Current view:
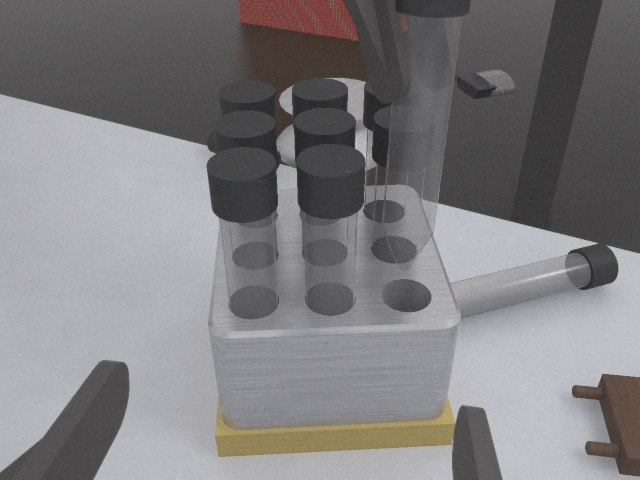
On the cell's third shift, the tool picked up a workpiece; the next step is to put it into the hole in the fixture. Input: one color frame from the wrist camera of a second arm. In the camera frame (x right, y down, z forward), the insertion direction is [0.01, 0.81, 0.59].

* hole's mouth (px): (406, 295)
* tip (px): (403, 266)
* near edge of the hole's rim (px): (404, 312)
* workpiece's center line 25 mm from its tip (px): (410, 201)
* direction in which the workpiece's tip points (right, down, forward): [-0.01, 0.86, 0.52]
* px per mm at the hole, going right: 2.9
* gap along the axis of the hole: 11 mm
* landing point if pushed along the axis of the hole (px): (401, 291)
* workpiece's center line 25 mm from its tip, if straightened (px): (409, 205)
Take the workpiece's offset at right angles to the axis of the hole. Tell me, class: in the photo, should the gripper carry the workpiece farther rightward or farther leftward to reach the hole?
It should carry it farther rightward.
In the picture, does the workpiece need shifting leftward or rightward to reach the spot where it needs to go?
It needs shifting rightward.
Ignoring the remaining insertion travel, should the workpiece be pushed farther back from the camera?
No.
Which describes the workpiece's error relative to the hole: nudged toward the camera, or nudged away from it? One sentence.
It's nudged away from the camera.
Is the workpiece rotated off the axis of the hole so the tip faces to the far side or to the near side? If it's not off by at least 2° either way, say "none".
near side
